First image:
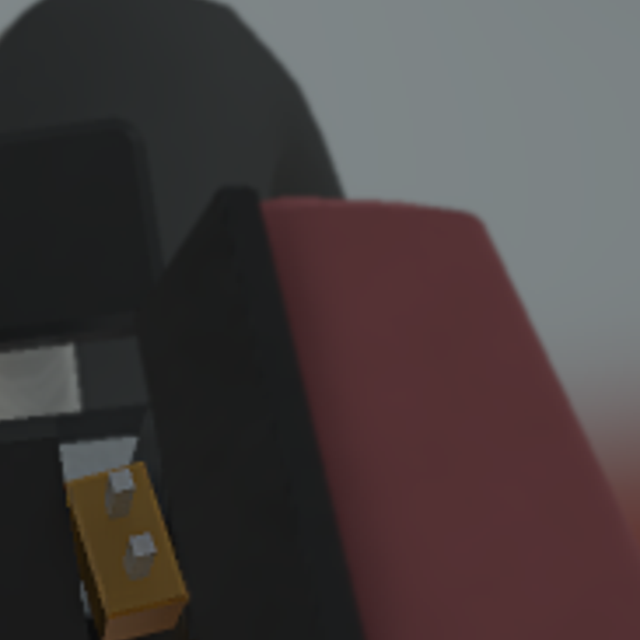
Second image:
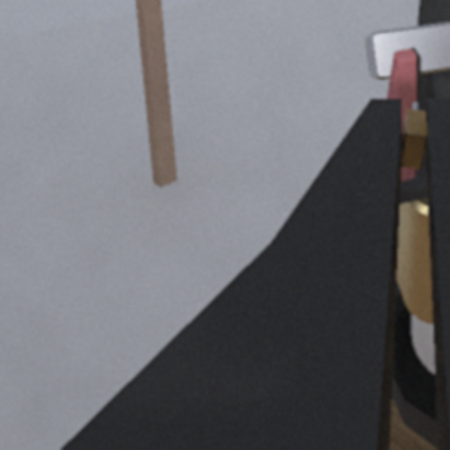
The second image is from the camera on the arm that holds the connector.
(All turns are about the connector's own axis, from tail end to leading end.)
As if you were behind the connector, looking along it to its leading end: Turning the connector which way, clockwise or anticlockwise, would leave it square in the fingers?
anticlockwise

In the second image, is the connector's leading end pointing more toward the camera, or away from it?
away
